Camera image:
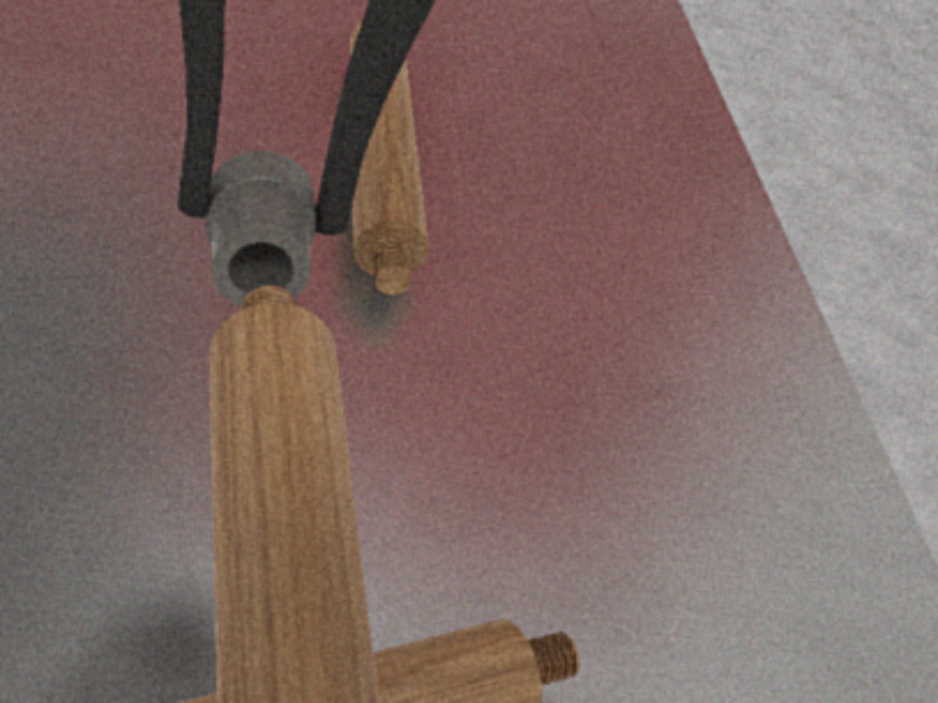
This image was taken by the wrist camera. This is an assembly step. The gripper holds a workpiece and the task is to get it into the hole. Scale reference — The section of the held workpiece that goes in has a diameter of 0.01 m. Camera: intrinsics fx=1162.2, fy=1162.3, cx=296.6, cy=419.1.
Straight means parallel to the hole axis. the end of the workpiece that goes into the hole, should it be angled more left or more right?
right

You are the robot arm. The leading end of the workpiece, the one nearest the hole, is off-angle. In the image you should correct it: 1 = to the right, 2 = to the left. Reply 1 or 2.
1

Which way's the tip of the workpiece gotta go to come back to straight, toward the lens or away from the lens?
Toward

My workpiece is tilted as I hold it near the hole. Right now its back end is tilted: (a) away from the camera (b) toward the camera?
b

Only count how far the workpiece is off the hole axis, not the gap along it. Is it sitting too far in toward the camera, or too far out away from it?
Too far out away from it

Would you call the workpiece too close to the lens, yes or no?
No

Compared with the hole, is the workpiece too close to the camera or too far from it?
Too far

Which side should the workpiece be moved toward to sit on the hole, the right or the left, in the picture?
left
